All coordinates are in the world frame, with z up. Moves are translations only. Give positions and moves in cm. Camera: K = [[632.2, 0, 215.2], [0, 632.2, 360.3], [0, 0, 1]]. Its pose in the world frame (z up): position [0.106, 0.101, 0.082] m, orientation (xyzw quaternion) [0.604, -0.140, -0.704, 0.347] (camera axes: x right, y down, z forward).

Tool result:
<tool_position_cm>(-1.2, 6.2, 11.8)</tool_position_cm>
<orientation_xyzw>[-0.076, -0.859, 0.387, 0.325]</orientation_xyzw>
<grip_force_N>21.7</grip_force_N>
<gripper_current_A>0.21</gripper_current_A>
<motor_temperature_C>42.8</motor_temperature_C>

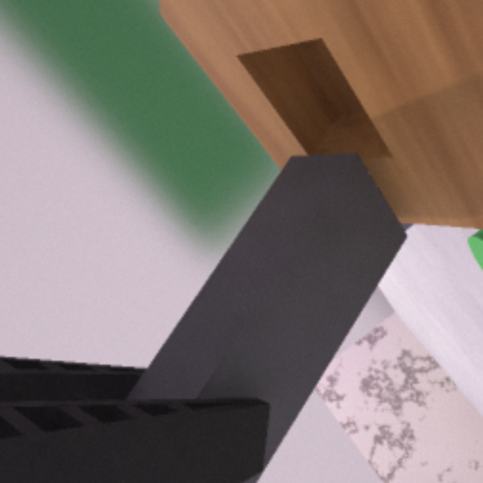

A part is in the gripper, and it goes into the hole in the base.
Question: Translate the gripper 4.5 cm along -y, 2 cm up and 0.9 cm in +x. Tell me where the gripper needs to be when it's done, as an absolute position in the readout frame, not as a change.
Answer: (-0.3, 1.7, 13.8)
